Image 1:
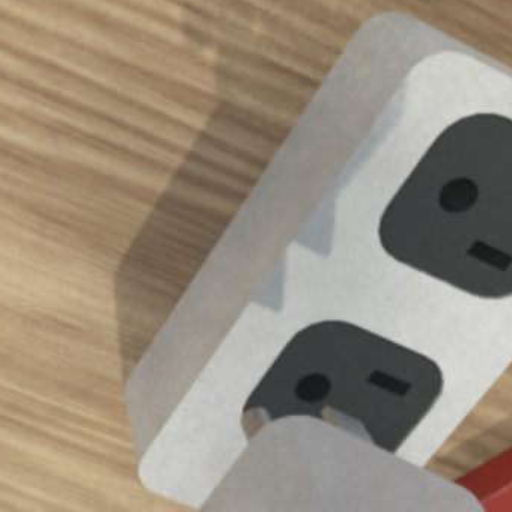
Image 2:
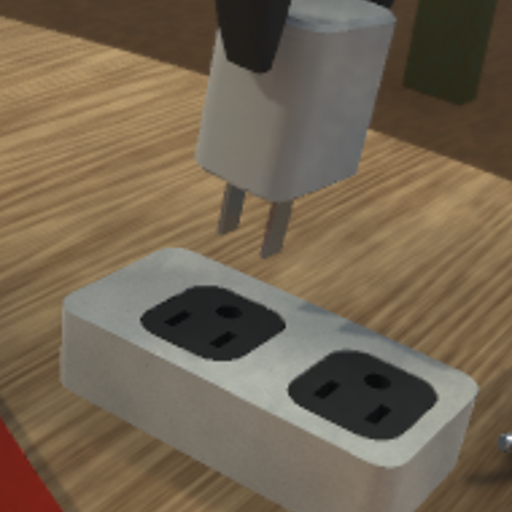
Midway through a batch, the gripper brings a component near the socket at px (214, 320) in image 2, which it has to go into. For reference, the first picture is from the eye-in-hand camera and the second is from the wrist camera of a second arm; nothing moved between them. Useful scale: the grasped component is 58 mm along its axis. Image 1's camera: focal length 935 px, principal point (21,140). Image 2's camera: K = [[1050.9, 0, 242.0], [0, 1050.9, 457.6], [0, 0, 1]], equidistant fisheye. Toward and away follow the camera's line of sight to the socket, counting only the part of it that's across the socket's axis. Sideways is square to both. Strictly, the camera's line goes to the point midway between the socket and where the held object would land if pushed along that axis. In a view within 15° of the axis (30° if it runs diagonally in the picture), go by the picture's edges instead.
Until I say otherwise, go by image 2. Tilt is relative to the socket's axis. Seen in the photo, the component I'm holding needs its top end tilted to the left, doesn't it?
Yes

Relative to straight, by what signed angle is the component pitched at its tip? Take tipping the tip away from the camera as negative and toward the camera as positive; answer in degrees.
-1.5°

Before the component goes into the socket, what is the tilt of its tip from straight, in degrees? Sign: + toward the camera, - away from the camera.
-1.5°

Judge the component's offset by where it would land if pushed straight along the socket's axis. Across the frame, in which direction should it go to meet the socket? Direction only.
left

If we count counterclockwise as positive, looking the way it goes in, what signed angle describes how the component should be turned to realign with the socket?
2.8°

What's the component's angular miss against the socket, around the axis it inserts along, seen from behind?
2.8 degrees clockwise

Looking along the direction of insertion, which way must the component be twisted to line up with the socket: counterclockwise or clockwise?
counterclockwise

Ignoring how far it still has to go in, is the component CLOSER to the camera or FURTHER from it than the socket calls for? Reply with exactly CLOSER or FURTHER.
FURTHER

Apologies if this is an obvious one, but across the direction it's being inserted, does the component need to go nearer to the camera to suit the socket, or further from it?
nearer

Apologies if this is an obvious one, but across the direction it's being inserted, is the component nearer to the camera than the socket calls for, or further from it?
further
